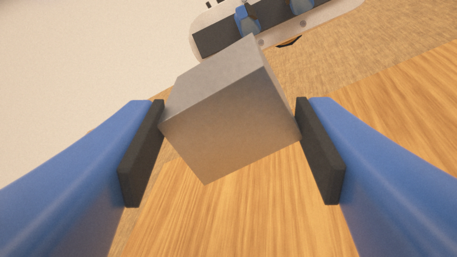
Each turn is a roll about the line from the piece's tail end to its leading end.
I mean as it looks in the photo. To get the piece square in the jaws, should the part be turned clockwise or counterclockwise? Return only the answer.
Clockwise
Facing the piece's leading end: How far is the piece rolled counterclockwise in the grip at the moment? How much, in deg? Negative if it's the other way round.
-30
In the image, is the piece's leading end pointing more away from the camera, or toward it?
Away
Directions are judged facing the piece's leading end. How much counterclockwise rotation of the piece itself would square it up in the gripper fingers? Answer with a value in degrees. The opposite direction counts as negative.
30
